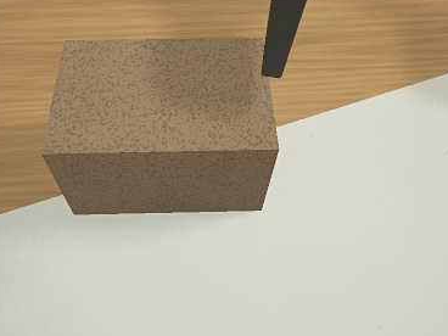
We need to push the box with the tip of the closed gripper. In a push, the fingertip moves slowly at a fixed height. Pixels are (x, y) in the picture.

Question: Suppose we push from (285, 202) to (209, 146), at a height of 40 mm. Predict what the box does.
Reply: It slides, and turns counterclockwise by about 15° (seen from above).
